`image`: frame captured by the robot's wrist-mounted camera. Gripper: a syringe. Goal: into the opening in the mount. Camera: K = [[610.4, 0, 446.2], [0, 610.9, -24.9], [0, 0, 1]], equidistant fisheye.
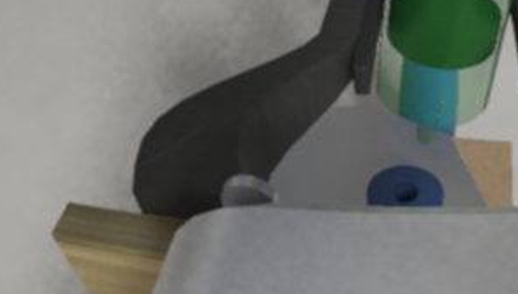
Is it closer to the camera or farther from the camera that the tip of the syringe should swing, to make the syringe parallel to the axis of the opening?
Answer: closer
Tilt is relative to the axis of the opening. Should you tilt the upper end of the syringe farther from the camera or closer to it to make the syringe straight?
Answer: farther
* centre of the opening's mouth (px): [405, 192]
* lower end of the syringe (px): [424, 138]
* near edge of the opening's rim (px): [404, 202]
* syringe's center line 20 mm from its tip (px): [436, 66]
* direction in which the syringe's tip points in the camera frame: [-0.13, 0.85, 0.50]
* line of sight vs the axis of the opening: 42 degrees
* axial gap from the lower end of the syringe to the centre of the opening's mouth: 18.5 mm
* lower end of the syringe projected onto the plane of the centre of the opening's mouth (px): [422, 195]
